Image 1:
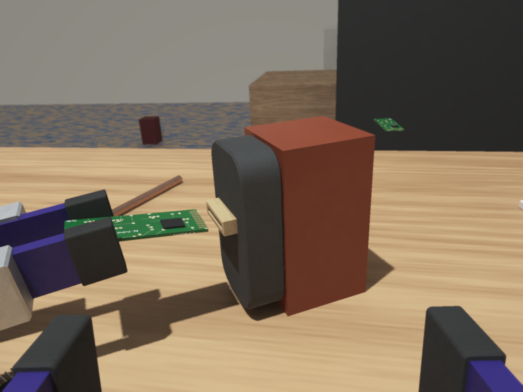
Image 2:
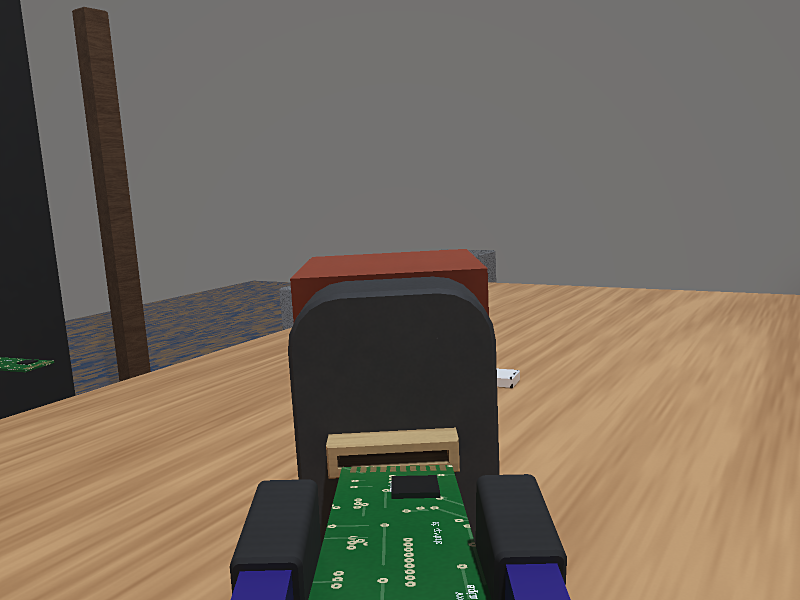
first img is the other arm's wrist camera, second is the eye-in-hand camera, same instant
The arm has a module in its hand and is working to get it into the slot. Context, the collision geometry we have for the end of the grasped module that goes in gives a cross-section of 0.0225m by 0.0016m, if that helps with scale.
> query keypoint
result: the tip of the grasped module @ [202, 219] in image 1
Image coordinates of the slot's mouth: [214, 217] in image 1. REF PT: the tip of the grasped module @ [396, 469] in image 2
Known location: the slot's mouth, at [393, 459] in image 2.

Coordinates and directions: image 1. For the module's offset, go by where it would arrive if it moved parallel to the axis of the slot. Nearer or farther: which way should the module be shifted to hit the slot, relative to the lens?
Farther

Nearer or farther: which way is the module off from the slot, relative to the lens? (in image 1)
Nearer

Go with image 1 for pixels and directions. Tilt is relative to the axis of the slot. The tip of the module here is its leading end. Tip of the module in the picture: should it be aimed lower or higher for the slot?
higher

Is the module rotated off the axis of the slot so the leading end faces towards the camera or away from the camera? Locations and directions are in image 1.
away

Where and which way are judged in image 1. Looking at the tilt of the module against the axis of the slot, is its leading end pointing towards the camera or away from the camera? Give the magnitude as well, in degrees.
3.4° away

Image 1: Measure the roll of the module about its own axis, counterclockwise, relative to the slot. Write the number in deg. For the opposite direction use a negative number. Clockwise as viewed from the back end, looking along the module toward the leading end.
-1.9
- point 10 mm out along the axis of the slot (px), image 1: [194, 221]
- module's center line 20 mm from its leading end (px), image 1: [160, 224]
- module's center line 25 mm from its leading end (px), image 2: [397, 513]
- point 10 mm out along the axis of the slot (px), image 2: [393, 479]
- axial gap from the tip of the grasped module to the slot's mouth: 6.4 mm
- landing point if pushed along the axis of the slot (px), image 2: [396, 457]
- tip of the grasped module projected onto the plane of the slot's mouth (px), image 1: [214, 217]
